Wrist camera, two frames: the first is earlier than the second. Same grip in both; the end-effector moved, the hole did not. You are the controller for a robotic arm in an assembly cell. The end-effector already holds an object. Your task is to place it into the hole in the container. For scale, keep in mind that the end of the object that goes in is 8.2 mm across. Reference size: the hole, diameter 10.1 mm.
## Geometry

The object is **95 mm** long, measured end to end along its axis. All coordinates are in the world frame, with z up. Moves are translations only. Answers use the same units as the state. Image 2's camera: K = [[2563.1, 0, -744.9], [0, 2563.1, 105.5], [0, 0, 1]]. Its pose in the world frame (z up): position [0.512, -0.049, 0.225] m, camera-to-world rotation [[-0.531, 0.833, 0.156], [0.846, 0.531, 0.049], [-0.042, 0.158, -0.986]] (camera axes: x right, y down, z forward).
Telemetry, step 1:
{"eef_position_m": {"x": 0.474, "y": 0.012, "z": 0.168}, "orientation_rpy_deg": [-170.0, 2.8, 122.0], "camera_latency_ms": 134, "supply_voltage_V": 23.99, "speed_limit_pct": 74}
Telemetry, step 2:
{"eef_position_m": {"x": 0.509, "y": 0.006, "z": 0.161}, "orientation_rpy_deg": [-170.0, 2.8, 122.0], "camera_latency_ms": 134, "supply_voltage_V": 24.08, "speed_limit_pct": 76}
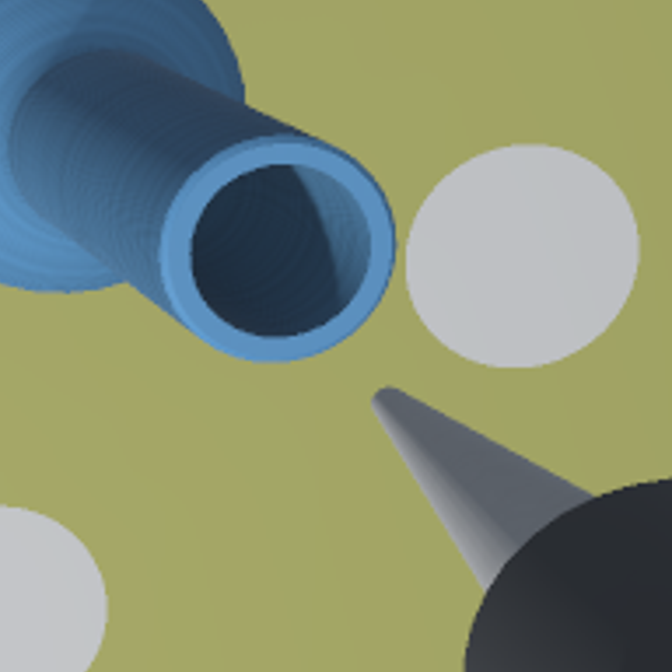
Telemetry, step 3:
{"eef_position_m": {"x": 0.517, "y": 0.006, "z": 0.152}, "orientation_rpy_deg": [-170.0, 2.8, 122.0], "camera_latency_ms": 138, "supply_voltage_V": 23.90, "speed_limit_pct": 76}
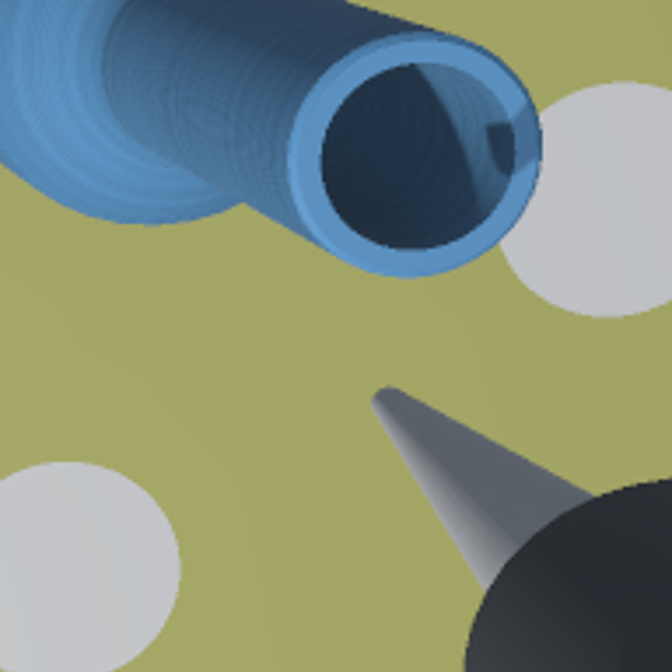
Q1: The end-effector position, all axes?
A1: {"x": 0.517, "y": 0.006, "z": 0.152}
